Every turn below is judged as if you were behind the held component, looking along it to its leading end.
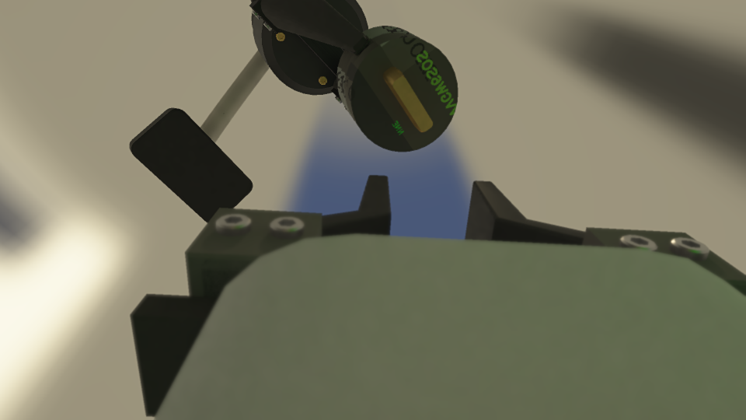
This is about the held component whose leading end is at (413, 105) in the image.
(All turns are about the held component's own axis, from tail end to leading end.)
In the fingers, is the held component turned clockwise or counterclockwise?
Counterclockwise
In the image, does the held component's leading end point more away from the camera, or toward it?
Toward
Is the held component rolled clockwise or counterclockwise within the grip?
Counterclockwise
